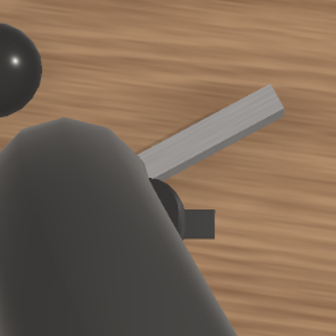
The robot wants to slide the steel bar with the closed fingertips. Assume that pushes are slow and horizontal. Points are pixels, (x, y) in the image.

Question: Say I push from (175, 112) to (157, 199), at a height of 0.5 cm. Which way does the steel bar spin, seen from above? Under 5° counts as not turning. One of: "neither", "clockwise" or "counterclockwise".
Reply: counterclockwise
